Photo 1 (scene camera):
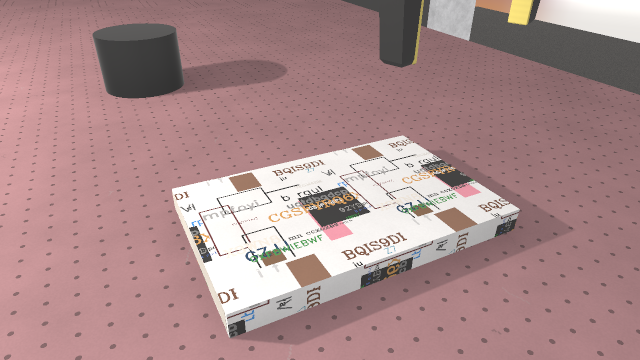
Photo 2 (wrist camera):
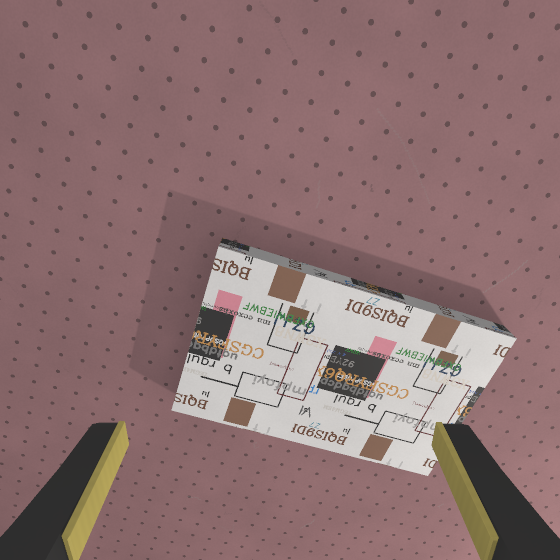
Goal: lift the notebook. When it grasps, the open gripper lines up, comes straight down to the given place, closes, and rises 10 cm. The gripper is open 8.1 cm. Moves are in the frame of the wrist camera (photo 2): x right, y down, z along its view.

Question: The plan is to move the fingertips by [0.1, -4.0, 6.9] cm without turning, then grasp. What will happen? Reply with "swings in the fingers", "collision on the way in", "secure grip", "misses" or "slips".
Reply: slips
